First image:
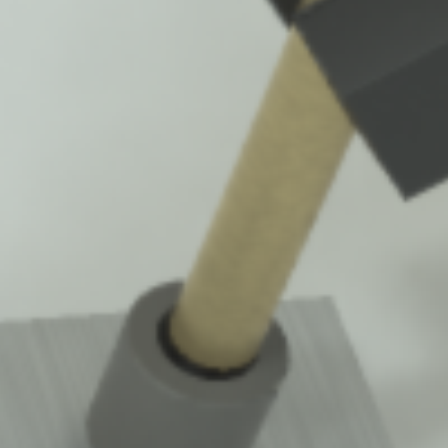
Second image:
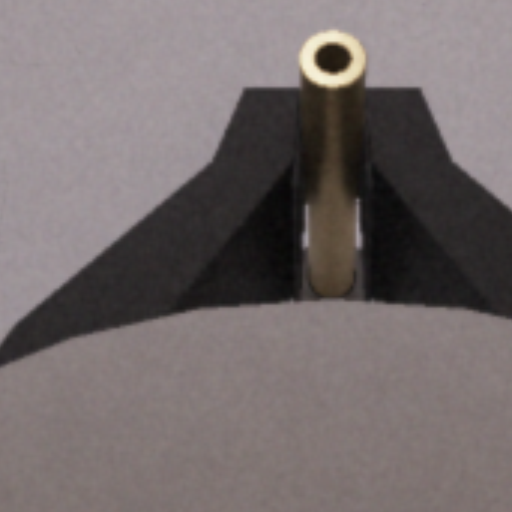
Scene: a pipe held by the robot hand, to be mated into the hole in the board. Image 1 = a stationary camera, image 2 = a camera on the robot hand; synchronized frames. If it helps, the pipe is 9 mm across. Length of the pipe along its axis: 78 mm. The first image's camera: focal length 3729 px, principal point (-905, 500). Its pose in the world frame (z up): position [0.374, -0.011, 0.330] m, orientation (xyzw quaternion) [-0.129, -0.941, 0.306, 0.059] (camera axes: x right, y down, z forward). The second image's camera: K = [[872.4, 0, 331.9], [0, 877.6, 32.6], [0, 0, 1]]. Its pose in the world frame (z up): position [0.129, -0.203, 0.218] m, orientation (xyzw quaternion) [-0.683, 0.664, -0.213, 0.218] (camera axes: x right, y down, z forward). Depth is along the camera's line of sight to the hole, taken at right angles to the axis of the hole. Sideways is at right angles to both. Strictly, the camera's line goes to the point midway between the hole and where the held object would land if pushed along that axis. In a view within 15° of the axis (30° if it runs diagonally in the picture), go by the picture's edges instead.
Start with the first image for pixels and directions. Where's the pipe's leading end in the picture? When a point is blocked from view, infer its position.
(214, 333)
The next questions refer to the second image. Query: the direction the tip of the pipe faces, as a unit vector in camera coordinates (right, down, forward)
[0.00, 0.59, 0.81]
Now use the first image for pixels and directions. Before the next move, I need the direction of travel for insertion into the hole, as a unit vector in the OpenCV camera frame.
[-0.03, 0.59, 0.81]
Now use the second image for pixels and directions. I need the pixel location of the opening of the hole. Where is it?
(331, 275)
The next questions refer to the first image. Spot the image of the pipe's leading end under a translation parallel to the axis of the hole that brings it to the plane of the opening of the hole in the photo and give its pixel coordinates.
(211, 339)
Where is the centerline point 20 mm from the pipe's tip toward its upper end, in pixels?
(271, 201)
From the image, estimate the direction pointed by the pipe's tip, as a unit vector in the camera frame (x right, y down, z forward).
[-0.03, 0.59, 0.81]
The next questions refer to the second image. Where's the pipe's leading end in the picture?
(331, 275)
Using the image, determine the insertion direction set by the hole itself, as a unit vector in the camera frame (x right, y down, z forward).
[0.00, 0.58, 0.81]
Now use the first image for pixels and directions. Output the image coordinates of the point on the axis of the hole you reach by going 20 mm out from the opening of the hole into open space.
(265, 209)
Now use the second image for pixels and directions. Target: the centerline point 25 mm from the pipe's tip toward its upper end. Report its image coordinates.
(332, 225)
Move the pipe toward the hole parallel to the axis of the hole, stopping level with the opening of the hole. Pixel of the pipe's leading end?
(331, 277)
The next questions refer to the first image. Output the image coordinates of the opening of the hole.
(207, 340)
